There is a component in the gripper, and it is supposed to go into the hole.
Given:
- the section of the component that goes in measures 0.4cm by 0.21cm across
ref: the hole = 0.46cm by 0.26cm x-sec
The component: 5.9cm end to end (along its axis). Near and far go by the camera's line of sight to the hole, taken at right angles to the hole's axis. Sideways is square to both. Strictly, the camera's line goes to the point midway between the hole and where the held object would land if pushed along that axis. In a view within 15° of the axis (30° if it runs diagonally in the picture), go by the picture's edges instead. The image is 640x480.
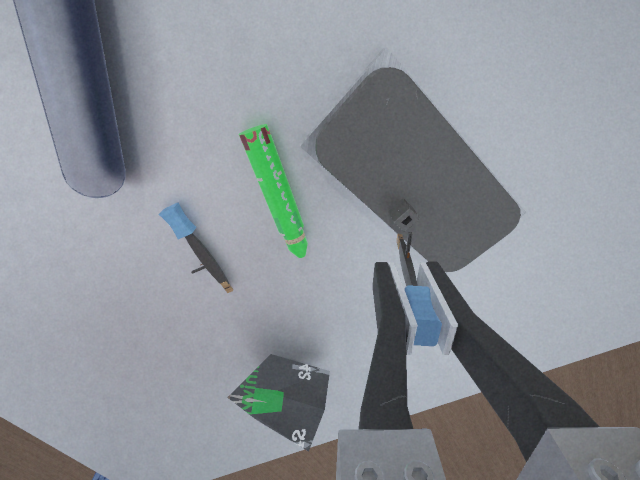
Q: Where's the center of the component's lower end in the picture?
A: (399, 237)
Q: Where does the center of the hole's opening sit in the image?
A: (407, 220)
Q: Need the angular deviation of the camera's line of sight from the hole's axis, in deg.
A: 30 degrees
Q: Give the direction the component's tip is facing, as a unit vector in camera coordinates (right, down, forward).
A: [0.09, -0.47, 0.88]
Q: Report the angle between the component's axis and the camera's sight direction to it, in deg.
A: 29 degrees
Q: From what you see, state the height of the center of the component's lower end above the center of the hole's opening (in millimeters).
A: 6.3 mm
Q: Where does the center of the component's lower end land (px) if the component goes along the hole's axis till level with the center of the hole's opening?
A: (396, 230)
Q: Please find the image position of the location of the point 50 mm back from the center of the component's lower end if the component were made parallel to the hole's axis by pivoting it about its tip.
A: (436, 314)
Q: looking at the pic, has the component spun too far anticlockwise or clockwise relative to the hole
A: anticlockwise
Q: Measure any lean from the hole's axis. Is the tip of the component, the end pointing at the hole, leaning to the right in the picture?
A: Yes
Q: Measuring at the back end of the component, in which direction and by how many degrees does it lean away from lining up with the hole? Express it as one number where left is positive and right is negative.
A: +5°
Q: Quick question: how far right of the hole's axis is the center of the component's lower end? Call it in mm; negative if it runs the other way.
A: -6.4
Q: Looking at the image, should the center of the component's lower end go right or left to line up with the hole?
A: right
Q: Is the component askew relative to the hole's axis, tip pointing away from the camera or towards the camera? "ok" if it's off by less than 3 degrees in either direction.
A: away
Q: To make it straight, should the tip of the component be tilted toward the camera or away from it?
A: The tip should be tilted 4° toward the camera.
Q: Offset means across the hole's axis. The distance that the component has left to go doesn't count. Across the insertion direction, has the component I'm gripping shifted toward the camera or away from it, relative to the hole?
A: It has shifted away from the camera.
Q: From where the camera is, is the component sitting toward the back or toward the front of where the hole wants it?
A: back
